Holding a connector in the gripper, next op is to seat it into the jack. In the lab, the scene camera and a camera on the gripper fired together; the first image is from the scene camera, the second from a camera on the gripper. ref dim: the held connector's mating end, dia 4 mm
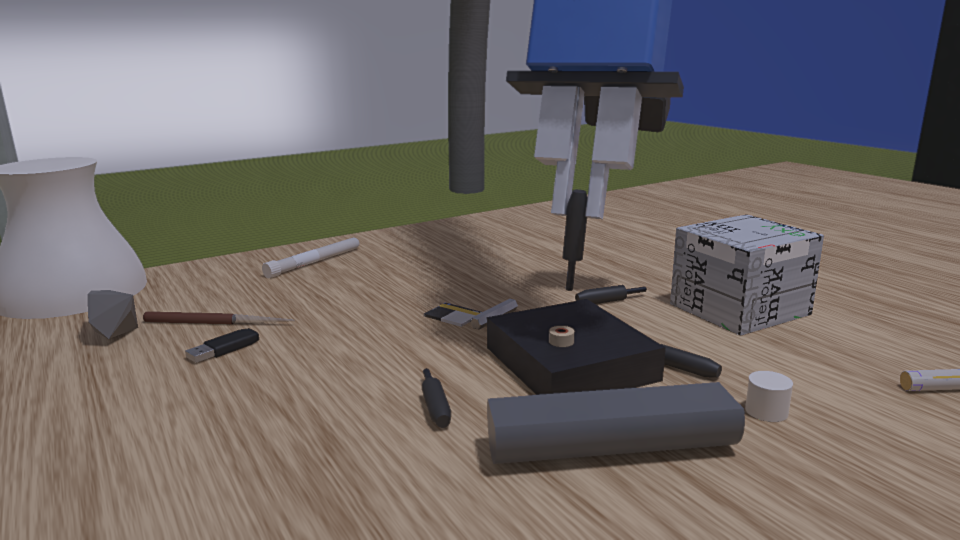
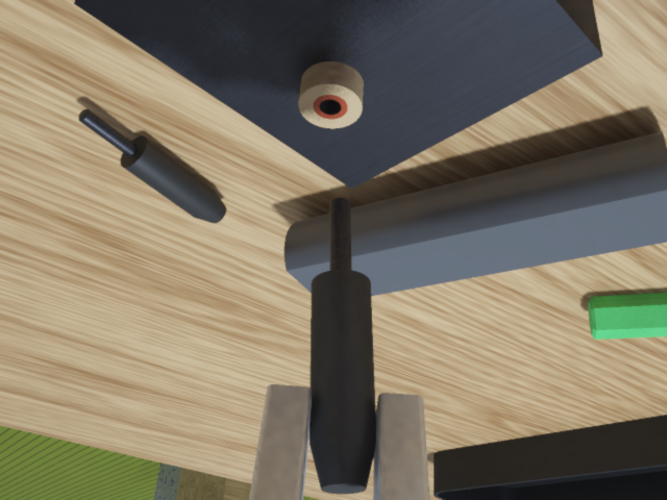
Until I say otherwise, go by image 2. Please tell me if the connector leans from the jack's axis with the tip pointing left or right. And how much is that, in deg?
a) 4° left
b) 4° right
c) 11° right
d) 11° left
a
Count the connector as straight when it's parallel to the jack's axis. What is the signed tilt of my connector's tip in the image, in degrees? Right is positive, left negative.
-4°
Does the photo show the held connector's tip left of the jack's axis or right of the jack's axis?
right
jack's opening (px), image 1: [561, 330]
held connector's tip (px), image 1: [569, 290]
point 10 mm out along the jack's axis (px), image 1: [562, 313]
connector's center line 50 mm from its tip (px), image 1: [578, 198]
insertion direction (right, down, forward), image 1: [0.02, 0.95, 0.32]
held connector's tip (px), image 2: [339, 201]
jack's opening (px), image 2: [330, 107]
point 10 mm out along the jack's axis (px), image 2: [326, 143]
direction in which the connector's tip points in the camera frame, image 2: [-0.01, -0.86, 0.52]
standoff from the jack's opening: 23.9 mm
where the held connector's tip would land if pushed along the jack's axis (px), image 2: [346, 108]
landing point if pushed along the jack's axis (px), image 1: [567, 331]
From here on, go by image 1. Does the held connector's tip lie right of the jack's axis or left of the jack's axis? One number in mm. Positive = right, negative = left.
3.3
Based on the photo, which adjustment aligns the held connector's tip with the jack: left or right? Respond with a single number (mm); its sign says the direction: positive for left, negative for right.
3.3
